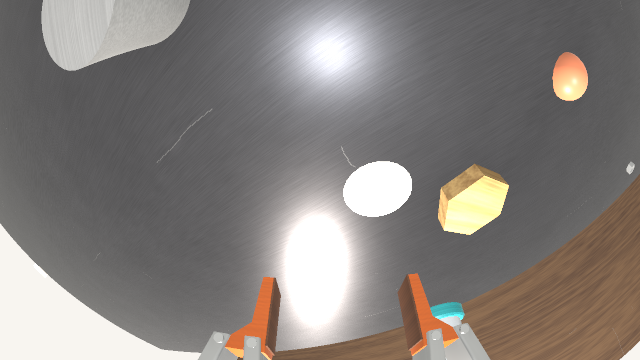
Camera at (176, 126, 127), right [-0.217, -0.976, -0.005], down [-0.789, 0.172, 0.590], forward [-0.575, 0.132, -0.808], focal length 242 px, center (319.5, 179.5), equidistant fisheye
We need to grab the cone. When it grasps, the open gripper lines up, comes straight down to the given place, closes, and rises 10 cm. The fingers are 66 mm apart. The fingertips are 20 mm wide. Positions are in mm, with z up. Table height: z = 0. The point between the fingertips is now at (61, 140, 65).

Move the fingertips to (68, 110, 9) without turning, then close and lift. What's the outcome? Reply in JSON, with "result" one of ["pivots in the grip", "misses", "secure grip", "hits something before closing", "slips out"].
{"result": "slips out"}
